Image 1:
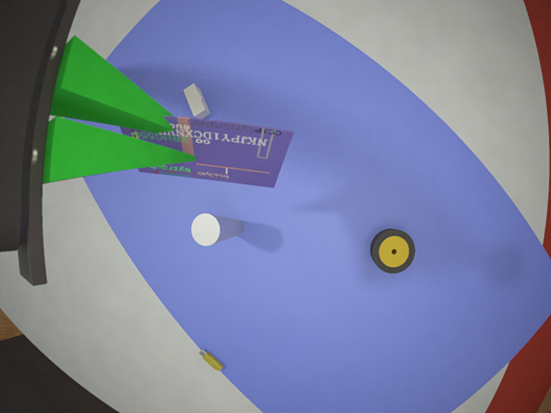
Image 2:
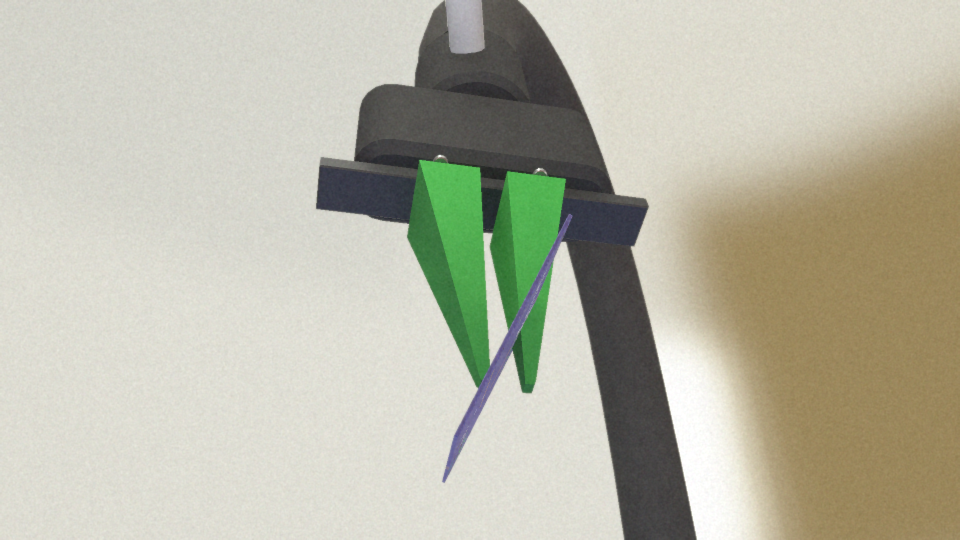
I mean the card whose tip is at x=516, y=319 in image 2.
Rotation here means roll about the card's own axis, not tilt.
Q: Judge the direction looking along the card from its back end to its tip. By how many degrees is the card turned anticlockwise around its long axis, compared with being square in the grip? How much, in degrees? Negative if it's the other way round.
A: 24
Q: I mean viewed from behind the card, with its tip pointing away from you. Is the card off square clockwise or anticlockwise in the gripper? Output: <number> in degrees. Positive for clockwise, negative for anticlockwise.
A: -24
